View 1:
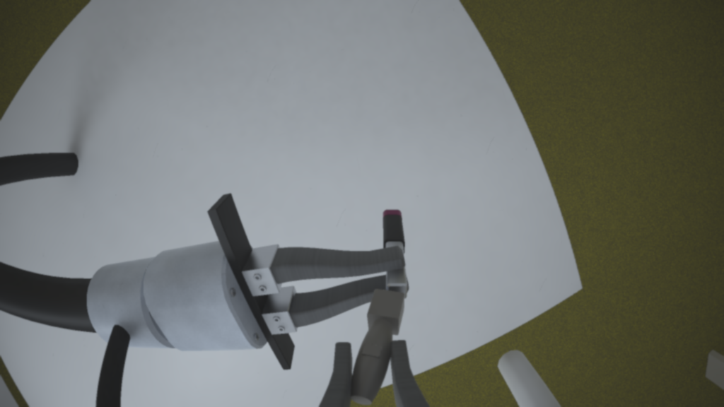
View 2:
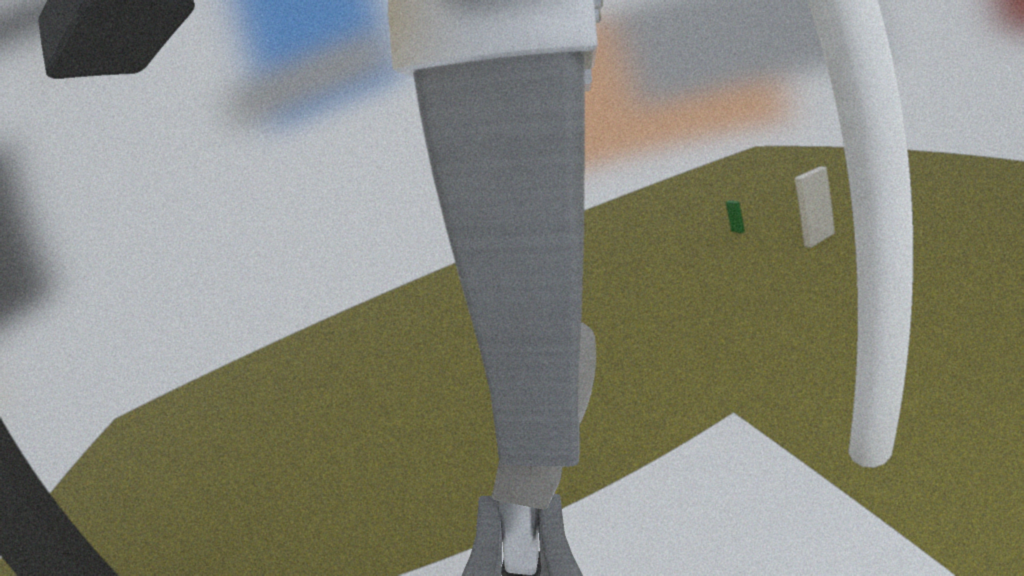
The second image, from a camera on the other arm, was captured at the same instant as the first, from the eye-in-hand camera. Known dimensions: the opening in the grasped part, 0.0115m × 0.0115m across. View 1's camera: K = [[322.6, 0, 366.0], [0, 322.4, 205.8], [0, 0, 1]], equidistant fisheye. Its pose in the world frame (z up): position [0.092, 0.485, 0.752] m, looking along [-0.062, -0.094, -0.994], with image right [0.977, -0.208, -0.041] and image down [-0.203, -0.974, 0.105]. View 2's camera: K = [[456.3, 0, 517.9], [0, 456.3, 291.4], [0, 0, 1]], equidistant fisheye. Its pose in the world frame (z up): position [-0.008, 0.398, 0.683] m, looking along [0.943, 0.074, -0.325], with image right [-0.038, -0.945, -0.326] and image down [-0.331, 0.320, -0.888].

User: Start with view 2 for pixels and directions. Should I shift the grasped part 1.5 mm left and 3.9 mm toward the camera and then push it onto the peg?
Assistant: Not yet. That move goes the wrong way. Tilt the grasped part's tail end 9° left and 15° away from the camera, pivoting on its leading end. Move the grasped part 1.5 mm left and 3.9 mm away from the camera. Then guide it straight on.
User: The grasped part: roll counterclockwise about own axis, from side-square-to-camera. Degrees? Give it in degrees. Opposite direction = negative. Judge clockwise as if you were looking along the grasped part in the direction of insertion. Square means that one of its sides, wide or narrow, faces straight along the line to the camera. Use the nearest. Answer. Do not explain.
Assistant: 7
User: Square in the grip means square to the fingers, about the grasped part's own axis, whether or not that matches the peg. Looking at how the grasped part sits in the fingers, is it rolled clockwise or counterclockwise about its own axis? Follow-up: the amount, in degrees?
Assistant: Counterclockwise, 2°
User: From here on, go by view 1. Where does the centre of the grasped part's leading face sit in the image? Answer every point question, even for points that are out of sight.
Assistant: (389, 299)
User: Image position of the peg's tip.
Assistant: (396, 292)
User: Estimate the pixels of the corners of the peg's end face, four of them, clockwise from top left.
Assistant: (388, 286), (405, 285), (404, 299), (388, 299)
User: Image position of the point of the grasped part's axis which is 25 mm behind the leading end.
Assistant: (378, 340)
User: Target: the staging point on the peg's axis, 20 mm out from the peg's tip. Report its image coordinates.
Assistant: (398, 319)
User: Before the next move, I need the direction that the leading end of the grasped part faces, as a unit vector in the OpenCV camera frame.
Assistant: [0.25, -0.57, 0.78]
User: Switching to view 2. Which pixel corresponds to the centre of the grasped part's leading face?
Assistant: (523, 481)
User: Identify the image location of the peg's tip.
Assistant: (517, 479)
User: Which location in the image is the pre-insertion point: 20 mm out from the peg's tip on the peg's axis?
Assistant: (515, 426)
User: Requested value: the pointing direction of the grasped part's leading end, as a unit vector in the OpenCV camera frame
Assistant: [-0.14, 0.79, 0.60]
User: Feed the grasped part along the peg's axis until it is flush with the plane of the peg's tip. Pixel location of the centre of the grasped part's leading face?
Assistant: (523, 489)
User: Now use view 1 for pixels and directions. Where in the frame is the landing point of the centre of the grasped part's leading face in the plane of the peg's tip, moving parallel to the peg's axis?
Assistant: (389, 295)
